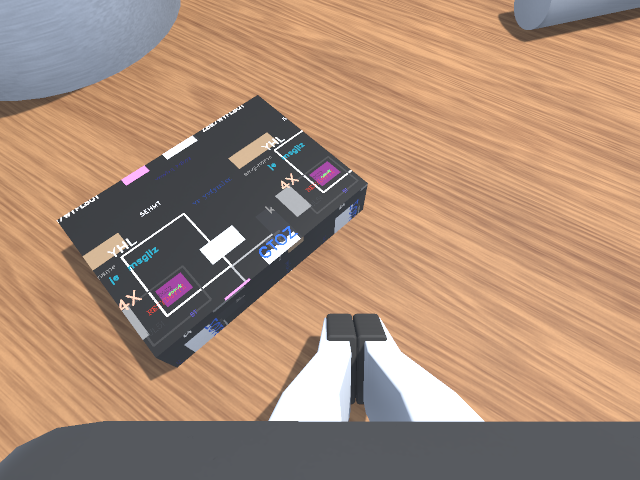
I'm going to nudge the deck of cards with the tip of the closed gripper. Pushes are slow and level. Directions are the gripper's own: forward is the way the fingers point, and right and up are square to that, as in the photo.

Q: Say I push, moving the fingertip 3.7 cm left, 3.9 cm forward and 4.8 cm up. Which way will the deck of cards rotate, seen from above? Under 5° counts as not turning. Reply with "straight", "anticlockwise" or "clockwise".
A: anticlockwise

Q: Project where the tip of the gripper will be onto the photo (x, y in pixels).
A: (252, 186)

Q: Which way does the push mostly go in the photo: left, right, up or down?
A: up

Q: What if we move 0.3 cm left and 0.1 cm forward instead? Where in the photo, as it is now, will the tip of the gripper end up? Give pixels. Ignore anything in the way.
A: (341, 343)

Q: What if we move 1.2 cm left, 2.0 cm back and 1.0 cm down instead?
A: (312, 415)

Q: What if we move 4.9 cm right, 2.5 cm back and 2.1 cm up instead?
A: (565, 314)
